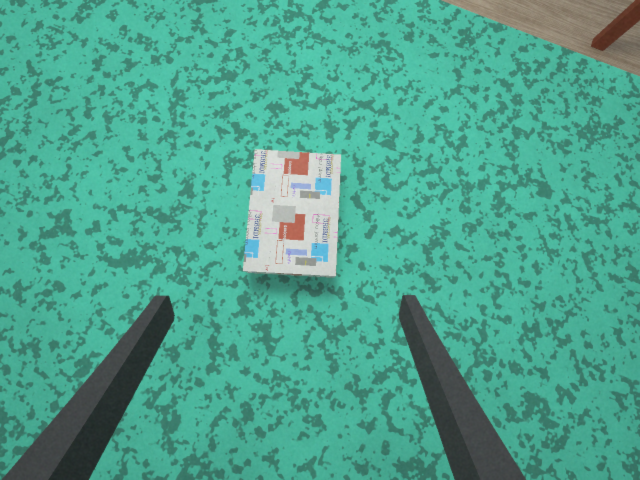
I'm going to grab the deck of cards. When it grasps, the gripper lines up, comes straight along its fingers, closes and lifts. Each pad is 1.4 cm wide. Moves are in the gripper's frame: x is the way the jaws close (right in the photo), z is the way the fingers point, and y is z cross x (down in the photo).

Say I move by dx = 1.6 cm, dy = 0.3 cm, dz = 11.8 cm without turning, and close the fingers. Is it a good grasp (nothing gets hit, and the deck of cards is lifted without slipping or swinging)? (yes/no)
no

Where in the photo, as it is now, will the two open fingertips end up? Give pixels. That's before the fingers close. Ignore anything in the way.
(254, 203) and (381, 204)

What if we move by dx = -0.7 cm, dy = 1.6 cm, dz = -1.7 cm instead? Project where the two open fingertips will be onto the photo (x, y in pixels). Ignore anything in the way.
(147, 364) and (388, 361)

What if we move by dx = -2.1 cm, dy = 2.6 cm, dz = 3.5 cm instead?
(169, 298) and (342, 298)

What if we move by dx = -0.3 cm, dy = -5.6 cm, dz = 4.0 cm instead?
(173, 150) and (390, 152)

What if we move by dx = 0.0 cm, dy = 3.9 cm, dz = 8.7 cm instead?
(230, 265) and (363, 265)

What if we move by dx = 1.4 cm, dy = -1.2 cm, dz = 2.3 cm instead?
(215, 252) and (420, 252)

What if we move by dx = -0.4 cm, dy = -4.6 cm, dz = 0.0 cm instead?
(132, 206) and (409, 208)

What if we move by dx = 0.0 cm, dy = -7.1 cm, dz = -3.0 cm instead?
(51, 159) and (476, 164)

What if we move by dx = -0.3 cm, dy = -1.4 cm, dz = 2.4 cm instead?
(180, 248) and (387, 248)
